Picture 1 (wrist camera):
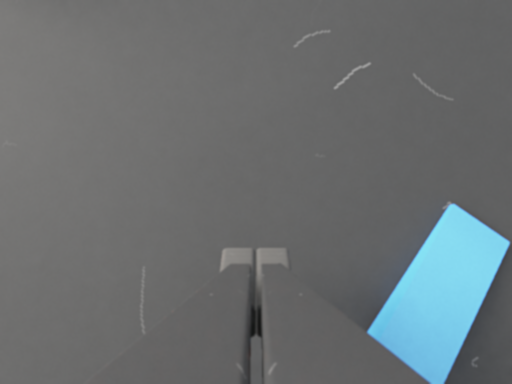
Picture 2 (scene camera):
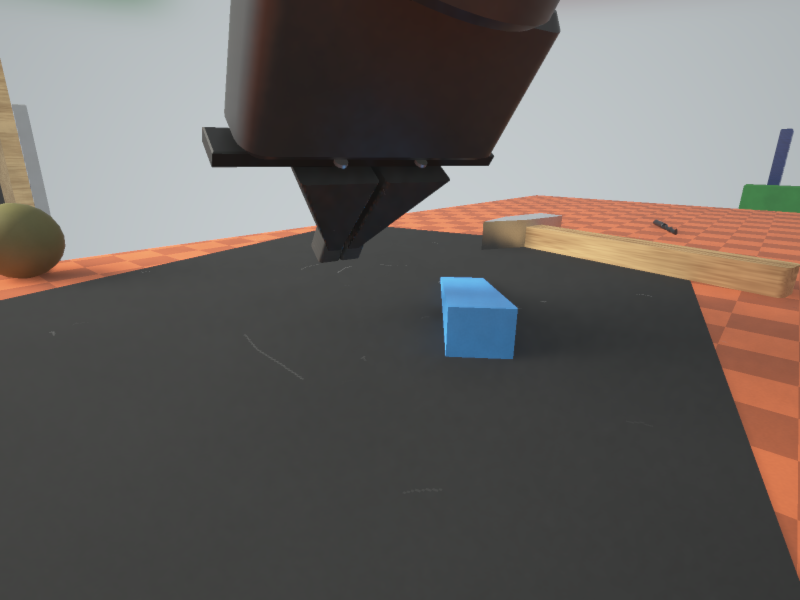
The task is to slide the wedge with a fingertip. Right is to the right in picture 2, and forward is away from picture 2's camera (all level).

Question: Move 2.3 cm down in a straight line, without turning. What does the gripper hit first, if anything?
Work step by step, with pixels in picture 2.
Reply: Path of the gripper's tip: (335, 251) to (336, 297)
Height above the table: 3.1 cm to 0.9 cm
Nothing is in the way.
Answer: Nothing
